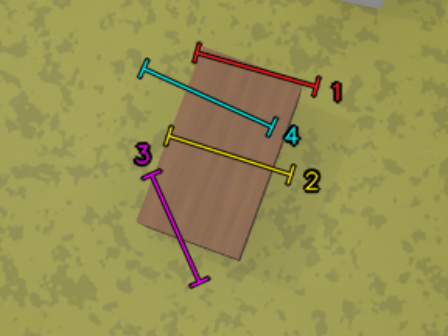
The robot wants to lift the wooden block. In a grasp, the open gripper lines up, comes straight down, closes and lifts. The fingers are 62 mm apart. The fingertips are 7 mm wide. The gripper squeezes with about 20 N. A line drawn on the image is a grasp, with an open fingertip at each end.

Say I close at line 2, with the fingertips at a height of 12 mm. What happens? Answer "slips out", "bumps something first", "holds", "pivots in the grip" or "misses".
holds
